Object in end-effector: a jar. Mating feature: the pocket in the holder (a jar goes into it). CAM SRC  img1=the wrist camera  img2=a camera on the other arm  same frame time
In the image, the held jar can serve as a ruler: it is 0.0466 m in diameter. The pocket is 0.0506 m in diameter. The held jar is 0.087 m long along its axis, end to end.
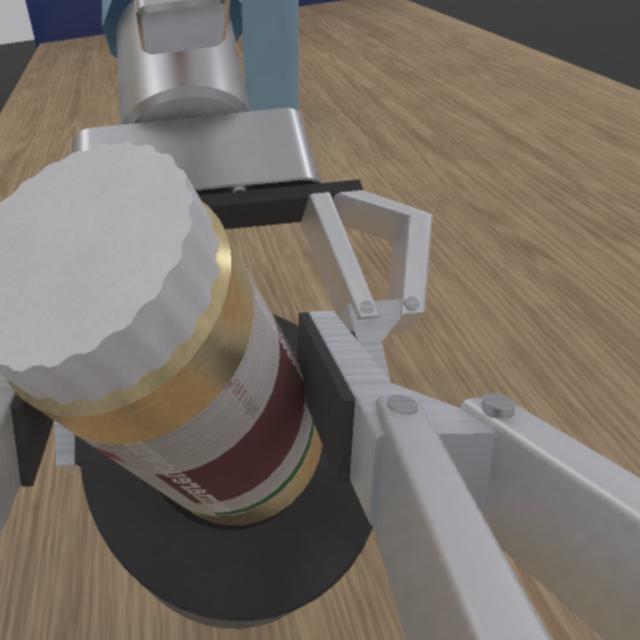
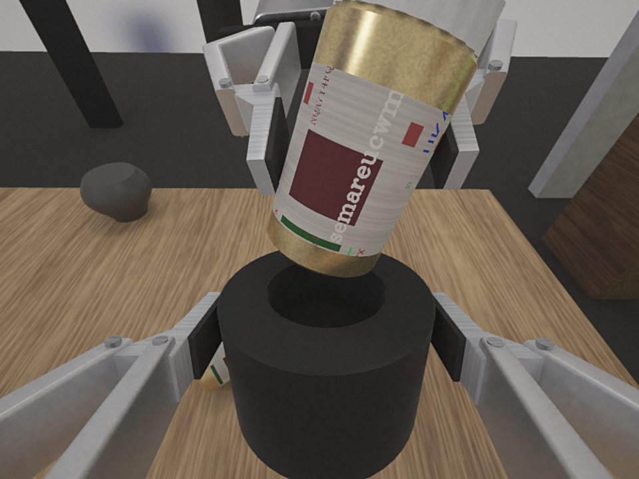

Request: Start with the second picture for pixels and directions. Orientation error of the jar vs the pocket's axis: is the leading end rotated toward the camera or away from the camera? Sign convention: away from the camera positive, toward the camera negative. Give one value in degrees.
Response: +5
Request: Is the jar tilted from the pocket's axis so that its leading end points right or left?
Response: left
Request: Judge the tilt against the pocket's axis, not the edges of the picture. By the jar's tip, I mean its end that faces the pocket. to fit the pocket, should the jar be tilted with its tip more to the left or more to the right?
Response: right
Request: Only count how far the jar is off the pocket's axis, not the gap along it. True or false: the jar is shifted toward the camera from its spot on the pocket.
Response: False
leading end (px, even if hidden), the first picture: (236, 428)
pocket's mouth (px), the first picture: (225, 433)
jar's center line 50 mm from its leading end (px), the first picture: (159, 344)
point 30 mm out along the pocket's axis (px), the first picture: (226, 397)
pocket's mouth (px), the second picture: (326, 287)
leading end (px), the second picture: (320, 244)
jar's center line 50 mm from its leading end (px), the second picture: (369, 121)
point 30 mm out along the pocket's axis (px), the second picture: (326, 221)
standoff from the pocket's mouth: 18 mm
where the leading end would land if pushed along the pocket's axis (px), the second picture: (321, 281)
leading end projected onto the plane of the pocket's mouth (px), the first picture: (234, 448)
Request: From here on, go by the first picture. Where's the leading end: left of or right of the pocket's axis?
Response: right
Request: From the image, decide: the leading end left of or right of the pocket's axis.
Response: right
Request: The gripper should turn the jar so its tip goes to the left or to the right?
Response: So the tip goes to the left.
